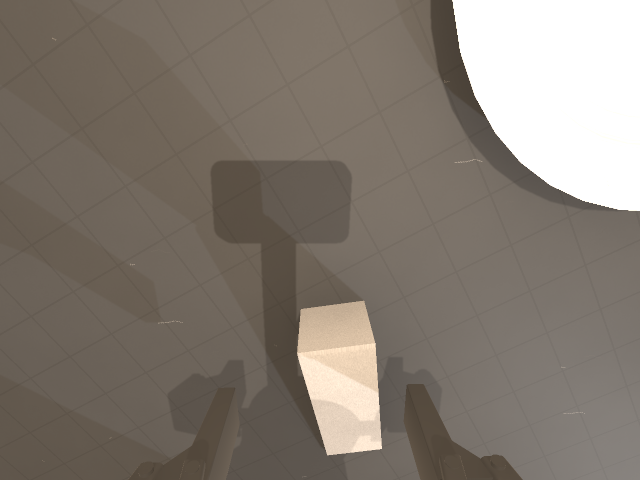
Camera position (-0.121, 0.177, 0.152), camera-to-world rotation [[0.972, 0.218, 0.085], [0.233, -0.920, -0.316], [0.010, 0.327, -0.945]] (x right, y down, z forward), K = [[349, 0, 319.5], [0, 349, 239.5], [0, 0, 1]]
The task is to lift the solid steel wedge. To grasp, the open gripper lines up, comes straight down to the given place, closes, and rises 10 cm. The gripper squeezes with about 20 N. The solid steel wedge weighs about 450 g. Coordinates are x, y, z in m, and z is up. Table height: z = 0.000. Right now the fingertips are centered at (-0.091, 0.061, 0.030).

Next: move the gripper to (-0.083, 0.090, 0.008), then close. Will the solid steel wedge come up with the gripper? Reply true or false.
true

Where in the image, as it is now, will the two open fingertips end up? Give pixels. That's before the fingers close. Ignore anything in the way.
(274, 325) and (429, 322)

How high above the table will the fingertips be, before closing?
0.008 m
